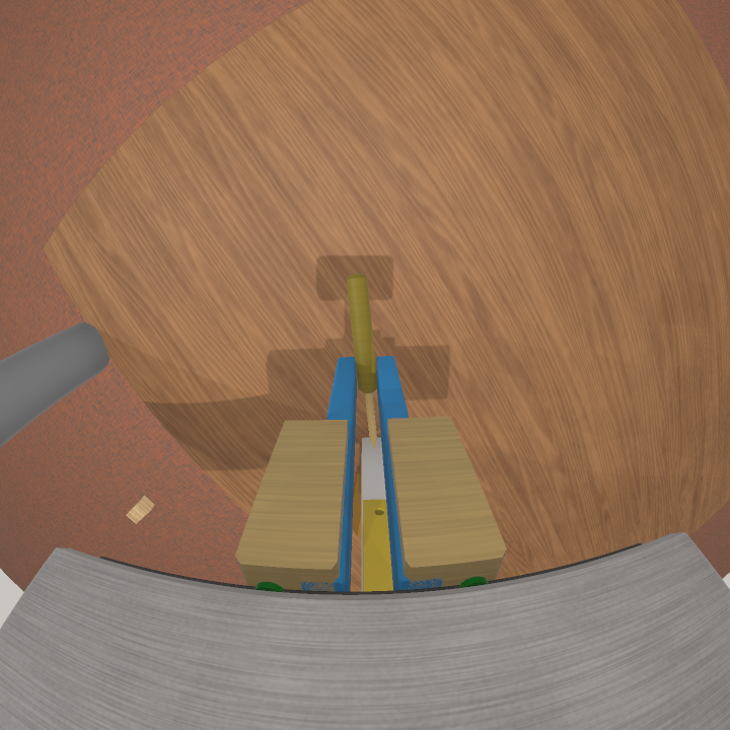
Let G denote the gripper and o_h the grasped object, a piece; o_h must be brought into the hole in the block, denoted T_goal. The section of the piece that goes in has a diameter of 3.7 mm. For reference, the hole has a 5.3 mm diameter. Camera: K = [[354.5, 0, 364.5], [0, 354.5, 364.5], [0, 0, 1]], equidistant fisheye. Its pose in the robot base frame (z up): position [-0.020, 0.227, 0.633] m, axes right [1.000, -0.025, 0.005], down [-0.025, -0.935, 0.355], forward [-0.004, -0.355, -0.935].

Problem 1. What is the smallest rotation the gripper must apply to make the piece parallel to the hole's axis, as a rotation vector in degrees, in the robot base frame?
[9, 0, -4]

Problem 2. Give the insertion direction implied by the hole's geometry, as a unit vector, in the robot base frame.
[0.00, -1.00, 0.00]

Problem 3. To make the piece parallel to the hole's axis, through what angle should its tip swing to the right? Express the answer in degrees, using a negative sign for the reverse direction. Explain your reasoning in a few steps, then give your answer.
Tip at (374, 449)
50 mm back along its center line: (364, 350)
If it were straight, that would be at (372, 354)
The difference has a component of 9.0 px to the left
At about 2.22 px/mm, that's 9.0 / 2.22 = 4.1 mm
Its rear end leans asin(4.1 / 50) = 5° that way, so its tip points to the right
Final answer: -5

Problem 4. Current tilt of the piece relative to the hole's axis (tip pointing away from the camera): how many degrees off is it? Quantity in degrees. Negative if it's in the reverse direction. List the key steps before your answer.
Tip at (374, 449)
50 mm back along its center line: (364, 350)
If it were straight, that would be at (372, 354)
The difference has a component of 5.5 px further from the camera
At about 0.72 px/mm, that's 5.5 / 0.72 = 7.6 mm
Its rear end leans asin(7.6 / 50) = 9° that way, so its tip points nearer to the camera
Final answer: -9

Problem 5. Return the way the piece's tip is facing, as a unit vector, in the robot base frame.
[0.08, -0.98, 0.16]

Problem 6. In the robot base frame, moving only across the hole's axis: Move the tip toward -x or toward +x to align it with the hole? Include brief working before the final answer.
Move to the right ≈ 2.4 mm, along [1.00, 0.00, 0.03]
Move further from the camera ≈ -0.1 mm, along [0.03, 0.00, -1.00]
x: 2.4 × 1.0 + -0.1 × 0.03 = 2.4 mm
Final answer: +x

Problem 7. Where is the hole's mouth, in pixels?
(379, 511)

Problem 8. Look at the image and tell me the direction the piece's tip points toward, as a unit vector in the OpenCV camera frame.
[0.10, 0.97, 0.20]

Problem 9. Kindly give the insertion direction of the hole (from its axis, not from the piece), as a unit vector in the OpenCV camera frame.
[0.03, 0.93, 0.35]

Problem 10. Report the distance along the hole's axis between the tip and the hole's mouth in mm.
43.7 mm

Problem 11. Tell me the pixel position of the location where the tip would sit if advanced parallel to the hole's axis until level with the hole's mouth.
(375, 511)
